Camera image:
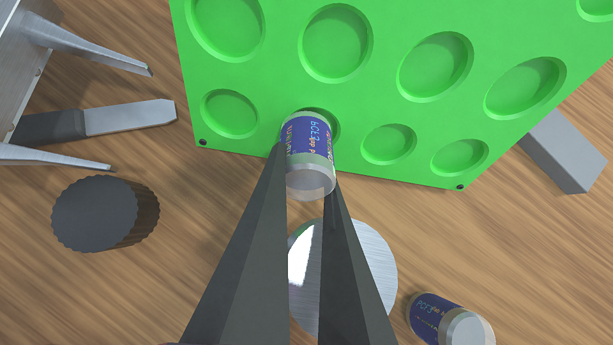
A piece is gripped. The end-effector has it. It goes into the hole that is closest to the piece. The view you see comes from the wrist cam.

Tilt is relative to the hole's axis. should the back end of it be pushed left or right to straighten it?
left

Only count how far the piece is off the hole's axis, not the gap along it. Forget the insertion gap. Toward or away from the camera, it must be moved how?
Away from the camera

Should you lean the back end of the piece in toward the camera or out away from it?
toward

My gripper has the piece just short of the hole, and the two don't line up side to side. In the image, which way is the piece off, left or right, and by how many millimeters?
Left, 4 mm
